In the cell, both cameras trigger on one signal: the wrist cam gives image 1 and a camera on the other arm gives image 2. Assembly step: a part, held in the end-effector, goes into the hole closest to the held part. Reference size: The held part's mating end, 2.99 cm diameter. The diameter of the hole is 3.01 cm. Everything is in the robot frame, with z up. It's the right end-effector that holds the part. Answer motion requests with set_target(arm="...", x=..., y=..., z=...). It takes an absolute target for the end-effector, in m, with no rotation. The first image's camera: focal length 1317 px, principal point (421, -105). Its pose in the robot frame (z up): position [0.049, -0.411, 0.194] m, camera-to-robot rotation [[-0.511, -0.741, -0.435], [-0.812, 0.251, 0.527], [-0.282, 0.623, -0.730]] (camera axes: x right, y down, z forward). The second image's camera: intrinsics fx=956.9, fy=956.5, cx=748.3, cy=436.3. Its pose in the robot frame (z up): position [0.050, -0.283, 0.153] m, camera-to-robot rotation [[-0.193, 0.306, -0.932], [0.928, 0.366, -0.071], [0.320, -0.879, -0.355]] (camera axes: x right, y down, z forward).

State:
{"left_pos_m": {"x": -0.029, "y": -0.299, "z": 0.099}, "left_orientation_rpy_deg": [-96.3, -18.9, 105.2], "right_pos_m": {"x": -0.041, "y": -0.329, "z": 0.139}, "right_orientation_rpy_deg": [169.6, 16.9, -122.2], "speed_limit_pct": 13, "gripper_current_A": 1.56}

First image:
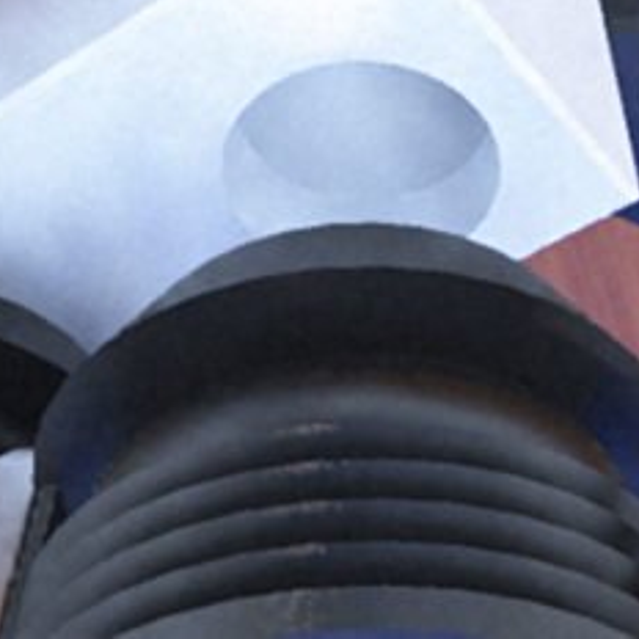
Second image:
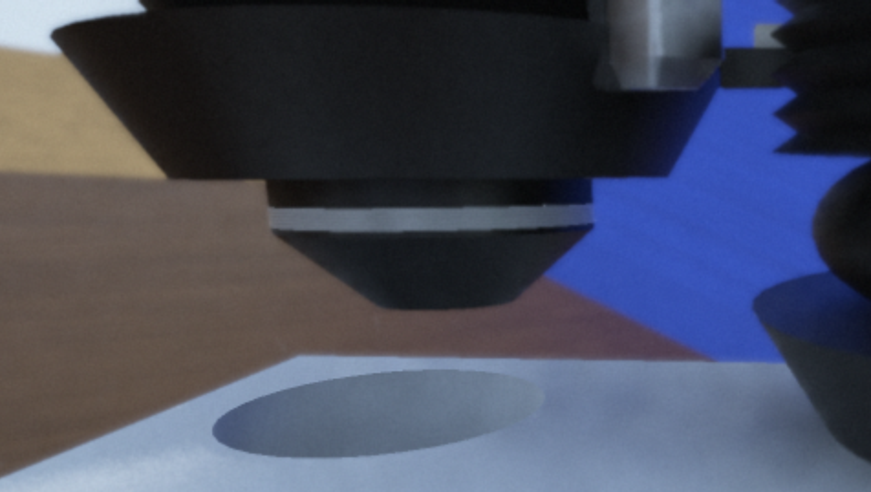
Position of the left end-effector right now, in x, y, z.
{"x": -0.029, "y": -0.299, "z": 0.099}

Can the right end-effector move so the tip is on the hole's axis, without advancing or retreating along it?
set_target(arm="right", x=-0.034, y=-0.333, z=0.138)
